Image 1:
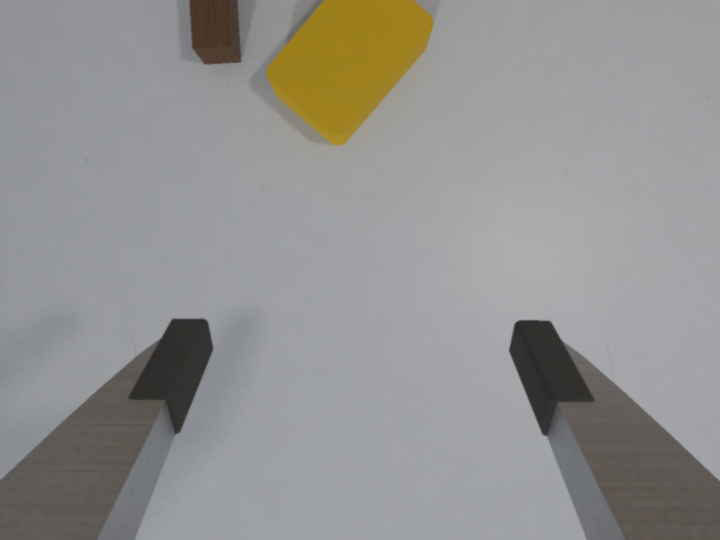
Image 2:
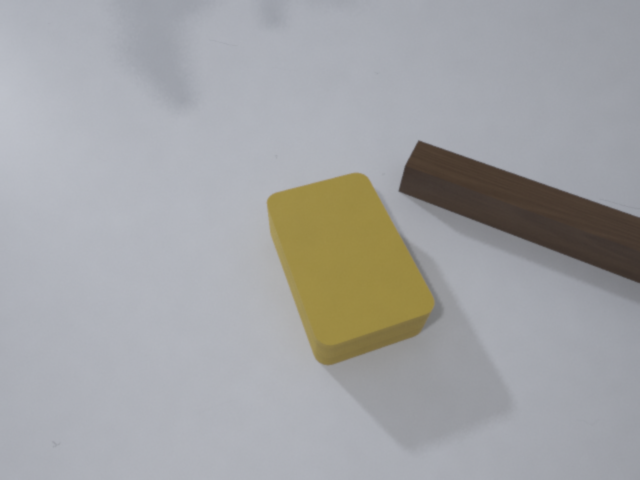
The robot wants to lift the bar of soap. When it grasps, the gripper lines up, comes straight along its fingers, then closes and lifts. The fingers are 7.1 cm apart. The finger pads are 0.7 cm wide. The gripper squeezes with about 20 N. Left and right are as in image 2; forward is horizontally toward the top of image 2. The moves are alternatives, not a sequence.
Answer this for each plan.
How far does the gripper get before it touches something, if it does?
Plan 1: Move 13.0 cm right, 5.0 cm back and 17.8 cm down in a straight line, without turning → About 19.6 cm
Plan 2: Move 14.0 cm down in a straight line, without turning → All the way
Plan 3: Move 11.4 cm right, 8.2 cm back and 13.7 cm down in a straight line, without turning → All the way
